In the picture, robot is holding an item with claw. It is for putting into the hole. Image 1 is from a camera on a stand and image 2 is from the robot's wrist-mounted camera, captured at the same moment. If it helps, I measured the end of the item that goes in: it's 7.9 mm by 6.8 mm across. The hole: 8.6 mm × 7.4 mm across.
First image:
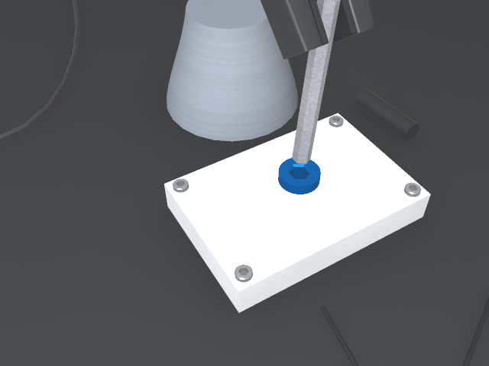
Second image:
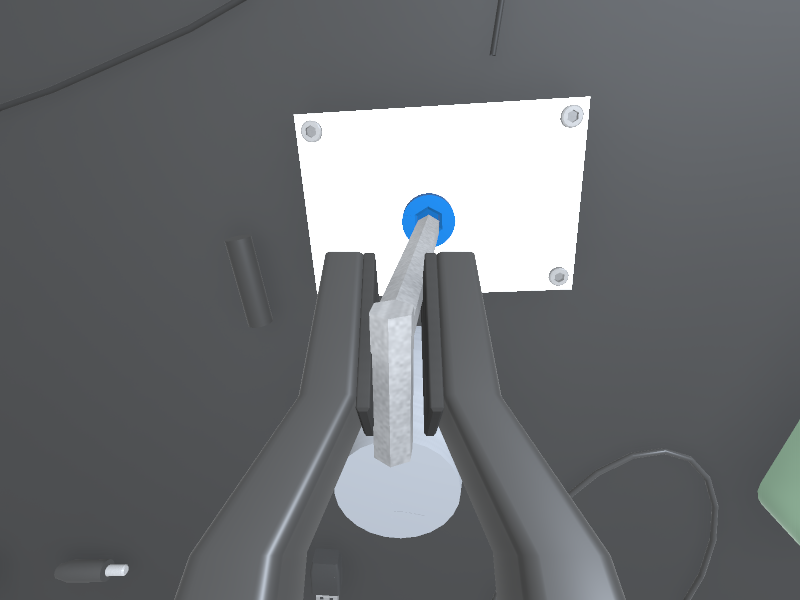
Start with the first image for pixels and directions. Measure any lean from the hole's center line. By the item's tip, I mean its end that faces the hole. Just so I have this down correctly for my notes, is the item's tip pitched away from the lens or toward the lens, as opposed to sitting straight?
Toward
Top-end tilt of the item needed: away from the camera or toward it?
The top end needs tilting 4.9° toward the camera.
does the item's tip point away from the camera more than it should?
no
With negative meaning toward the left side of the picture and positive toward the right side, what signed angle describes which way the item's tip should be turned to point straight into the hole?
+3.6°
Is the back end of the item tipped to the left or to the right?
right
